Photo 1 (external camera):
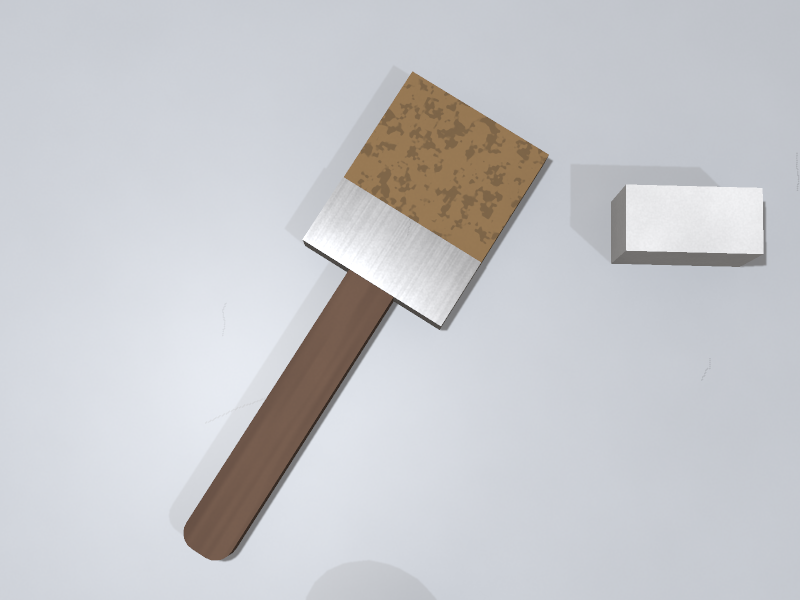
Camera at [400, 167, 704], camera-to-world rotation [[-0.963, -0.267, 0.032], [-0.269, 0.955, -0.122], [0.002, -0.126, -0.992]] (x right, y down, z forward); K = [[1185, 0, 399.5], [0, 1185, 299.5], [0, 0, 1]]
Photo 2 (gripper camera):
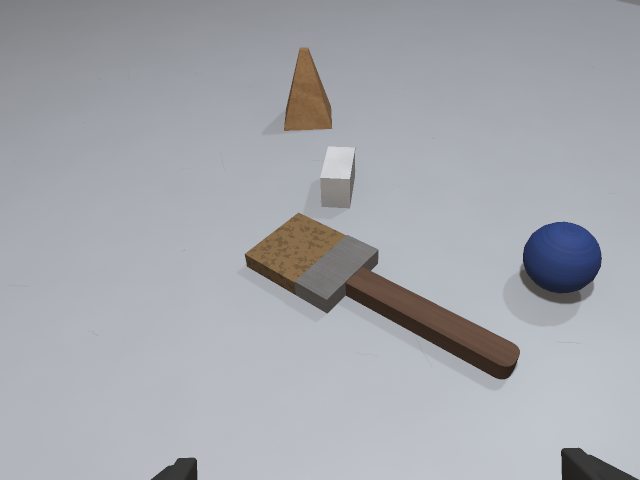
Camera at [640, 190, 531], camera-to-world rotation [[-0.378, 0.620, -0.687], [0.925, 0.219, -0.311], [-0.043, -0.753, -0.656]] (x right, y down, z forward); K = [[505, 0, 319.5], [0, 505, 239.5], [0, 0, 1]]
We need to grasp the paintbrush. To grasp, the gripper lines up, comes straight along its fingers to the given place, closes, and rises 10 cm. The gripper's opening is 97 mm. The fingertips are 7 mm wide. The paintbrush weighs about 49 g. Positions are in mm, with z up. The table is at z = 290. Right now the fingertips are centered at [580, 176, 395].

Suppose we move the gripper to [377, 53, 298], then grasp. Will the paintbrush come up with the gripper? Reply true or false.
false

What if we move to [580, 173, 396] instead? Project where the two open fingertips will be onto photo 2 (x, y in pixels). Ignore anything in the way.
[189, 471] and [550, 462]

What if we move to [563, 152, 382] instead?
[172, 418] and [473, 410]

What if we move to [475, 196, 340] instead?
[378, 333] and [586, 326]

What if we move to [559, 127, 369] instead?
[128, 404] and [397, 396]
